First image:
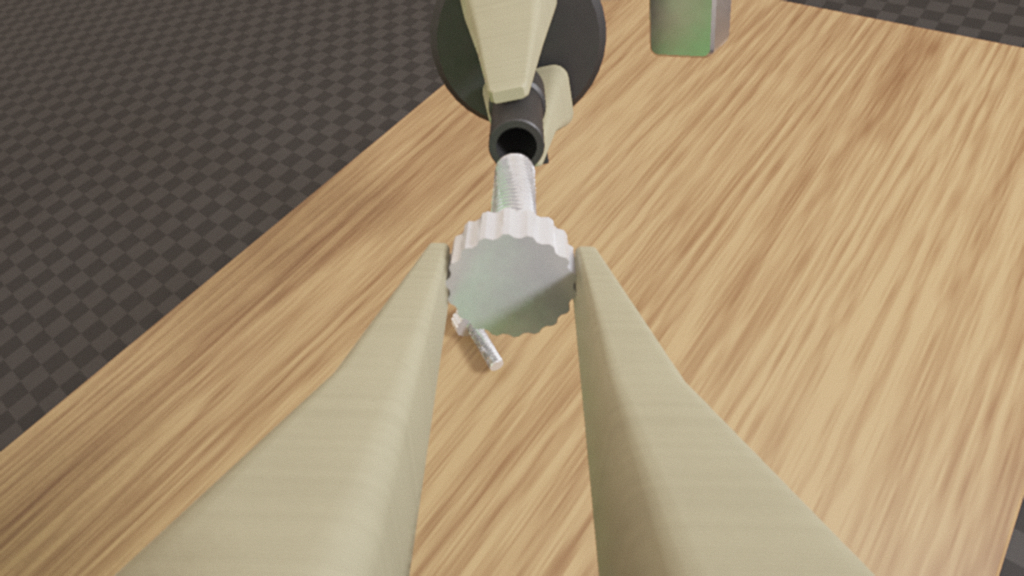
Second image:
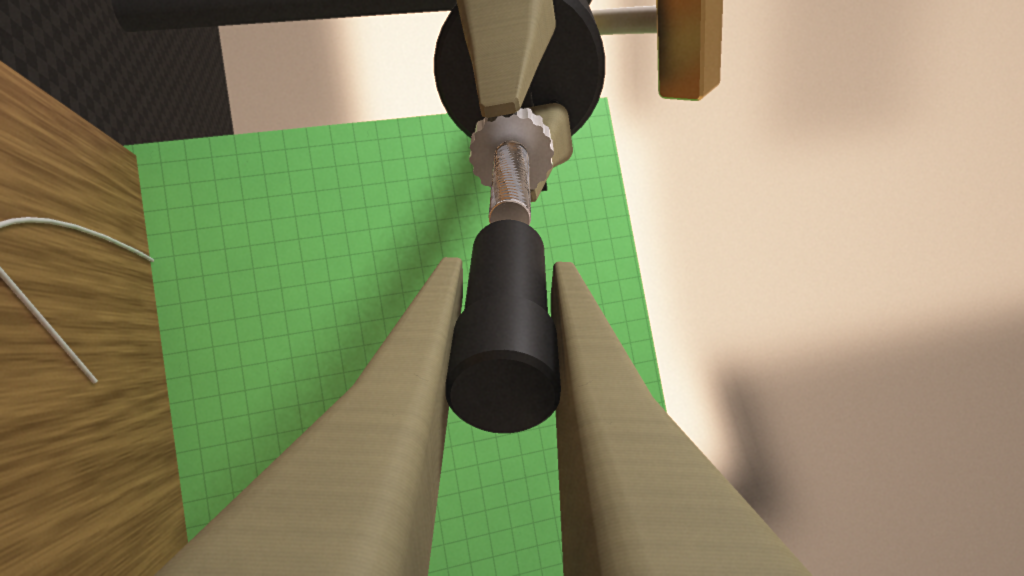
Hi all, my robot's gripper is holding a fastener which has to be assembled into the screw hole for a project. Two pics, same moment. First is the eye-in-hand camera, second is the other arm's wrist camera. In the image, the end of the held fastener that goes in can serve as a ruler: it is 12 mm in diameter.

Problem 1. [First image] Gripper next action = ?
It's lined up and straight, so guide it straight in.

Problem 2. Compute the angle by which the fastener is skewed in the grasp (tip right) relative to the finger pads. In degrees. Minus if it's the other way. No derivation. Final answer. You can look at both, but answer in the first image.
0

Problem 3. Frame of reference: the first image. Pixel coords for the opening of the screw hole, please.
(516, 146)

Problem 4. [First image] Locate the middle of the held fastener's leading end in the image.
(514, 171)

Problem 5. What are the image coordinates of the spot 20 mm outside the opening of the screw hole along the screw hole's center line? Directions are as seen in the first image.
(515, 176)

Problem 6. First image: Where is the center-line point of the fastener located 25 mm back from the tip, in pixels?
(513, 216)

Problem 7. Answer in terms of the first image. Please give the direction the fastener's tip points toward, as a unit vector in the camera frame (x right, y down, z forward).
[0.02, -0.62, 0.78]

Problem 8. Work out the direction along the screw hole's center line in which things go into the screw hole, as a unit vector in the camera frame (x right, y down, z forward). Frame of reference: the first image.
[0.01, -0.62, 0.79]

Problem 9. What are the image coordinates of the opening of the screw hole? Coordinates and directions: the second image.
(508, 250)

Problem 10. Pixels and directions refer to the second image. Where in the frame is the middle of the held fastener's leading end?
(509, 219)

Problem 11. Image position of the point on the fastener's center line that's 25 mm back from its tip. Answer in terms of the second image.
(510, 181)

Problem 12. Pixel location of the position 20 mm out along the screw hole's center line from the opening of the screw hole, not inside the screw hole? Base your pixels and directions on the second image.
(509, 213)

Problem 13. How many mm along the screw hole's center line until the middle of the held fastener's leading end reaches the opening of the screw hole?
17.0 mm

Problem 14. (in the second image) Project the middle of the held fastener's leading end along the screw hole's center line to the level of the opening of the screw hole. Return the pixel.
(508, 252)

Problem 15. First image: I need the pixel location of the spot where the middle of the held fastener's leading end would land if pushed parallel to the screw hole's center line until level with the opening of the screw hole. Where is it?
(515, 146)
